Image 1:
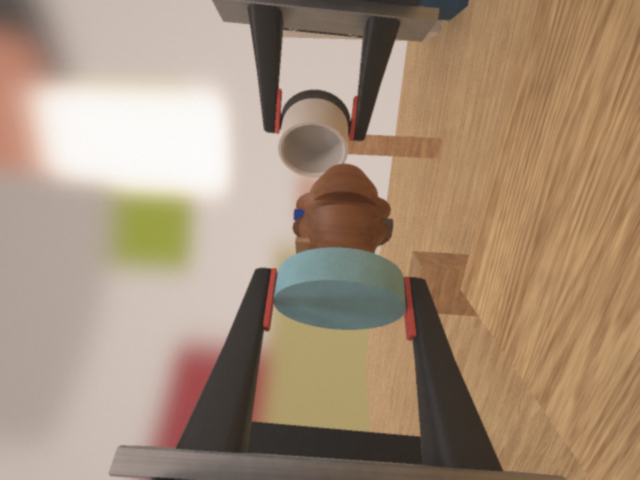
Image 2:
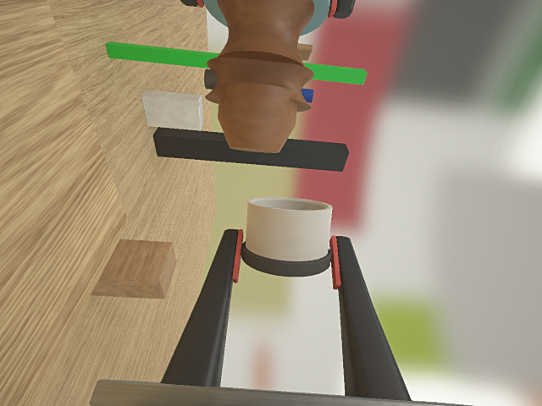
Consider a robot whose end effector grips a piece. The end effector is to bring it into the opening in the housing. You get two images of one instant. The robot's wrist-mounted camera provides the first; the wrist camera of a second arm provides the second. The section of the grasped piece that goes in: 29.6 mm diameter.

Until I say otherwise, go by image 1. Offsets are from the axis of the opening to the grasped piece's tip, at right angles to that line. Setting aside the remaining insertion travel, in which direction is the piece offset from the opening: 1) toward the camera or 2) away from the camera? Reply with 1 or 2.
1

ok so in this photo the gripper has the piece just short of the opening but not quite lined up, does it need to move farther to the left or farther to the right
farther to the left

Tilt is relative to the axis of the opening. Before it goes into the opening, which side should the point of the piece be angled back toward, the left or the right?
It should be angled back toward the left.

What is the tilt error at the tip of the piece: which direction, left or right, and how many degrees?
Right, 2°
